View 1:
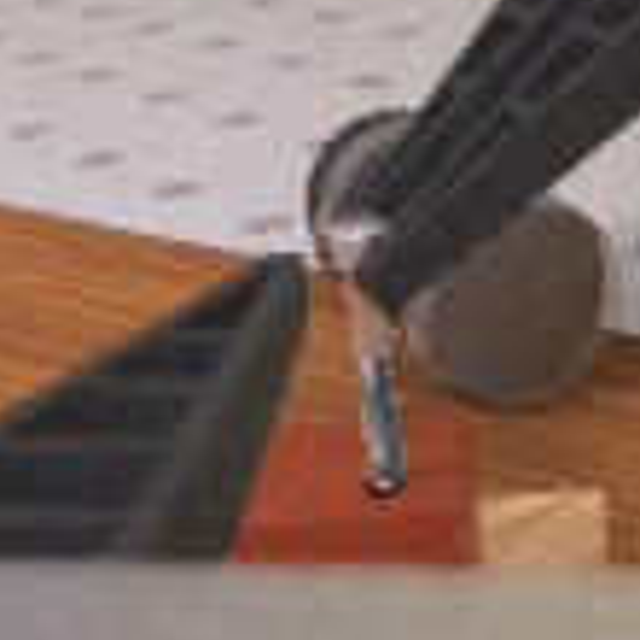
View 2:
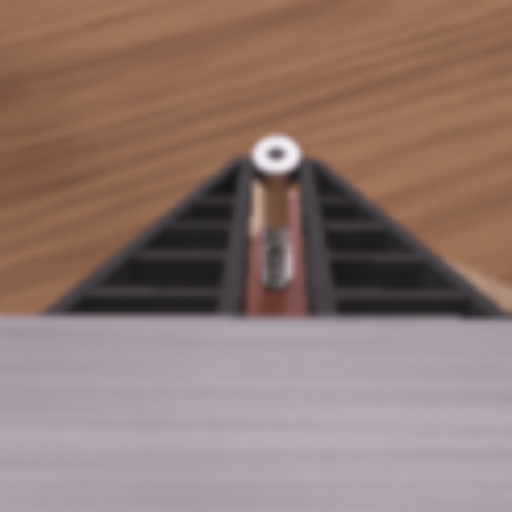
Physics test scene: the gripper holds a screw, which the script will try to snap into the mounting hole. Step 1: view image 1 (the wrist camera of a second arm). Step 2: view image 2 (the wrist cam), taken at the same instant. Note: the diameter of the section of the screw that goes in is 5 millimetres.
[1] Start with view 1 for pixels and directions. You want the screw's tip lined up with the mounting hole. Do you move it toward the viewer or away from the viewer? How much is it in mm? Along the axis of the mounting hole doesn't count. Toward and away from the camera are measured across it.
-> 0 mm
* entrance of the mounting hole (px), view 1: [383, 486]
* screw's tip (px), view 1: [388, 476]
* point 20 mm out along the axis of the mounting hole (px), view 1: [365, 345]
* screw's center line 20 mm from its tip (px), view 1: [370, 335]
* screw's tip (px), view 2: [275, 279]
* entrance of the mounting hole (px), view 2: [275, 278]
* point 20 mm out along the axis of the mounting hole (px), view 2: [275, 211]
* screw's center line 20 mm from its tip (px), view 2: [276, 212]
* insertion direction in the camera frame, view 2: [0.00, 0.71, 0.71]
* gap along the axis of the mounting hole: 1 mm
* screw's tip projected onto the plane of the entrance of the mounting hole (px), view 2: [275, 282]
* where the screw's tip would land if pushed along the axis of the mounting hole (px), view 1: [389, 484]
